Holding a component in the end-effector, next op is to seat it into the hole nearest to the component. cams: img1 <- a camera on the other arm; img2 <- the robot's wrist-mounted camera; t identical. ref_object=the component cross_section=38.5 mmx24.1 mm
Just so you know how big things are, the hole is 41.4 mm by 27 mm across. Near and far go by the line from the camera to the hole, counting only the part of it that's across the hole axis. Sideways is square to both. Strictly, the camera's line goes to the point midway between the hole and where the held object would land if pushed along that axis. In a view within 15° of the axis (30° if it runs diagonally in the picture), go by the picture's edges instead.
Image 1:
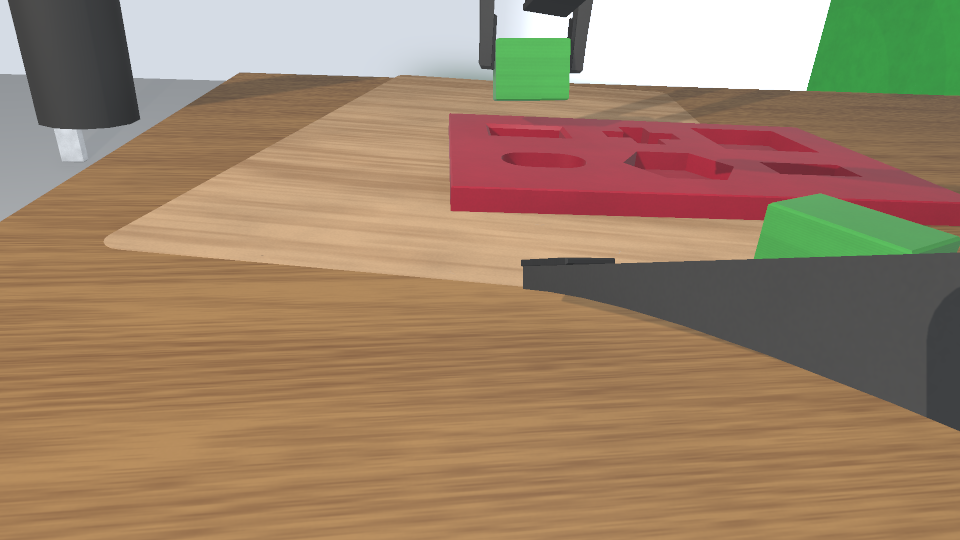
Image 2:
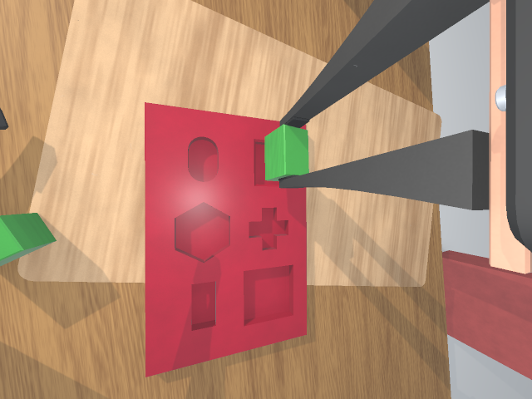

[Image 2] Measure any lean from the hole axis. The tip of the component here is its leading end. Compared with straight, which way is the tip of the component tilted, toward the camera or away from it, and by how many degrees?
Toward the camera, 10.3°
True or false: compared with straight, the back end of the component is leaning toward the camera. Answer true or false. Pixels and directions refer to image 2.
false
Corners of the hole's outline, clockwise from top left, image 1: (488, 124), (560, 127), (568, 137), (492, 134)
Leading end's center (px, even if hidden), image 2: (276, 160)
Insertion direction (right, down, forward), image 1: [-0.05, 0.90, 0.43]
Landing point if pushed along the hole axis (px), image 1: (527, 130)
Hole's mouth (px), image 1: (527, 130)
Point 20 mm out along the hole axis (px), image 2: (277, 159)
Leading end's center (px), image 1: (529, 100)
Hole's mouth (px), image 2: (269, 163)
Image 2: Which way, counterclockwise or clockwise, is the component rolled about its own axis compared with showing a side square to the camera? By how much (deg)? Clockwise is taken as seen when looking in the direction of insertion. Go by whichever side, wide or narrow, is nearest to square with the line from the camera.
Clockwise, 25.2 degrees
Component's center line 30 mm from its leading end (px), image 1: (530, 42)
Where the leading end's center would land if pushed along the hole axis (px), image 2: (269, 163)
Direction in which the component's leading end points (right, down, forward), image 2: [-0.49, 0.05, 0.87]
